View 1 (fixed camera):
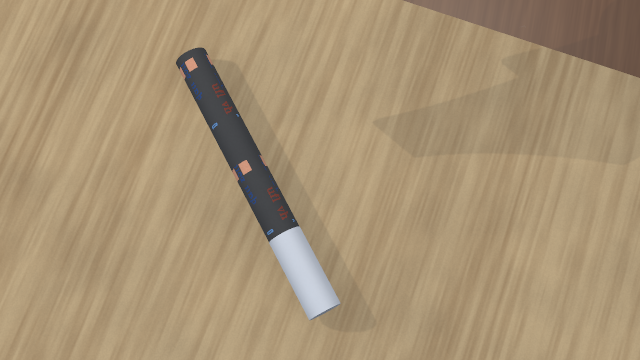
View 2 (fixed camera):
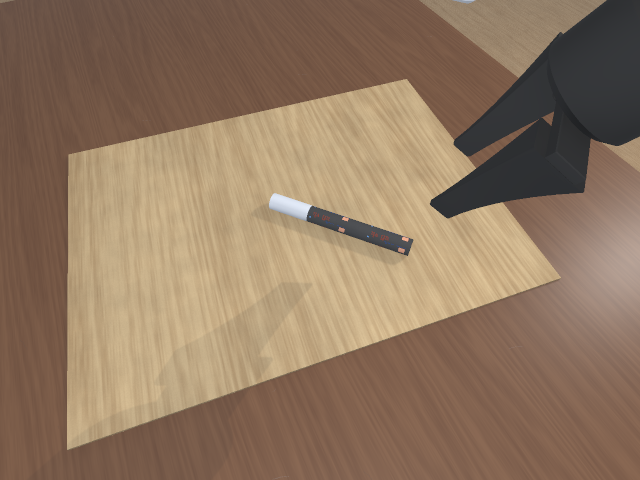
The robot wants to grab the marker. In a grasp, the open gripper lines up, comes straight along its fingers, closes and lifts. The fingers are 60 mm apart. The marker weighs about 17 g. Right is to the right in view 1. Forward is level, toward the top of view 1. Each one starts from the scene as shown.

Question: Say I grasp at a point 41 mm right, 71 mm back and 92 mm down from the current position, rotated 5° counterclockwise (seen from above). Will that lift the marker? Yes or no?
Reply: Yes

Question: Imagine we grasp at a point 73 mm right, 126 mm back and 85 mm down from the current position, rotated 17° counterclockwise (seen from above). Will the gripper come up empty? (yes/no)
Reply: yes

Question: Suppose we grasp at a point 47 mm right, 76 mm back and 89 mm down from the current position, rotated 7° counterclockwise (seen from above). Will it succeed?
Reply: Yes

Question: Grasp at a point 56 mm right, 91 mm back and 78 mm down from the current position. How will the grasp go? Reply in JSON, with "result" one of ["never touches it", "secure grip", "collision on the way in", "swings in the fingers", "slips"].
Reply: {"result": "never touches it"}

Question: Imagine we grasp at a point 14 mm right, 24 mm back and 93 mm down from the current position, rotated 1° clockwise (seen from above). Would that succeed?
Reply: Yes.

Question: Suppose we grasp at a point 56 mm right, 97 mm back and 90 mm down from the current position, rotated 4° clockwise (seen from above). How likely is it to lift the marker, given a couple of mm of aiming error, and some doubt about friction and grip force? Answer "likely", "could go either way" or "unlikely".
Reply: likely

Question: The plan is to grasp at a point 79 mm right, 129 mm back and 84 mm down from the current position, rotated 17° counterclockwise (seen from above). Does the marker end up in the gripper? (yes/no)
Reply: no

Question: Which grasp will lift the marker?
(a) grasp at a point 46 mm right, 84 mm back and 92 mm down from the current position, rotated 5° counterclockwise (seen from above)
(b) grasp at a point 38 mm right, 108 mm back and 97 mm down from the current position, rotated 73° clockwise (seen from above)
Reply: (a)

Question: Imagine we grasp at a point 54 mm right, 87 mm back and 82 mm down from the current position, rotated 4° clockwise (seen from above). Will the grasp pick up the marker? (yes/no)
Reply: no

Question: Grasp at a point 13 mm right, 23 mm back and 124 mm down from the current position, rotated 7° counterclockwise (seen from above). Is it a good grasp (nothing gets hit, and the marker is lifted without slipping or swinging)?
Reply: No.
